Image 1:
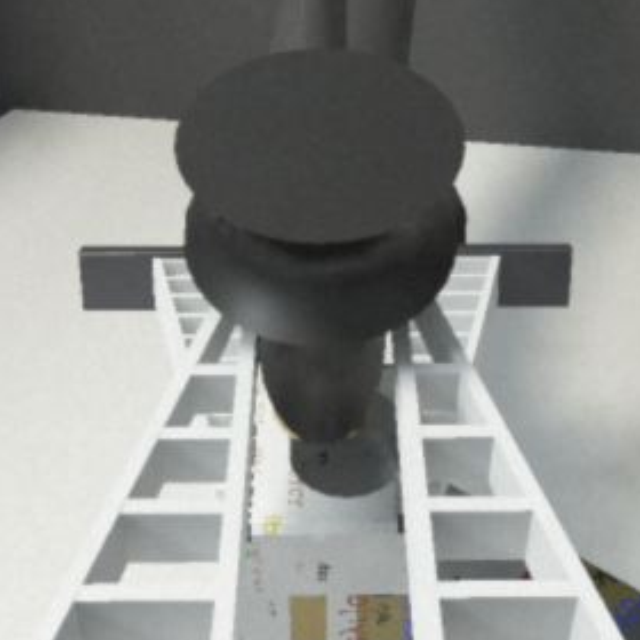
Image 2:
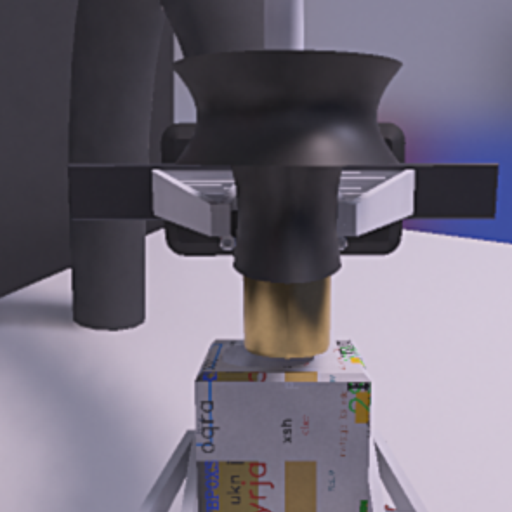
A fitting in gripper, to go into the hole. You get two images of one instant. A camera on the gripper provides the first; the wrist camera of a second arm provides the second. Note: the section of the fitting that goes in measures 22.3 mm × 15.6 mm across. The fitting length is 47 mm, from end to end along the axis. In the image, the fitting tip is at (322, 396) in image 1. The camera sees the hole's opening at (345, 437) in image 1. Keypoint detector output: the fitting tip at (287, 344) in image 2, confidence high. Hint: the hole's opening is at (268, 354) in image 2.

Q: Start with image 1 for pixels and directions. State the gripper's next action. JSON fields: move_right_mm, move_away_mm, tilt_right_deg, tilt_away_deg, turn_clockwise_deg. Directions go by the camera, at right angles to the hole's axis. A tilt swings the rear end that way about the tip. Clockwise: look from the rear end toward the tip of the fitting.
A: {"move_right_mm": 3.6, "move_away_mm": -6.0, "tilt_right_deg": 0, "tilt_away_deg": -2, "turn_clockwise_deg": 0}
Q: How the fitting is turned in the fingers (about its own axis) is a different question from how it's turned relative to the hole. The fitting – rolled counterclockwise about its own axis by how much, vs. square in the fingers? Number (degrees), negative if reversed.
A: 0
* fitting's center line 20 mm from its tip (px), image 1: (321, 295)
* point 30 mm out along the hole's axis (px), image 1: (346, 286)
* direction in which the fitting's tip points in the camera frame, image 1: [-0.01, 0.80, 0.59]
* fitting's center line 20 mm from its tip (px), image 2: (287, 233)
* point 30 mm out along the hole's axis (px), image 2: (267, 191)
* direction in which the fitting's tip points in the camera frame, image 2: [0.00, 0.96, 0.29]
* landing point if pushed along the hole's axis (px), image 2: (287, 360)
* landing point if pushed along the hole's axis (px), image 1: (322, 409)
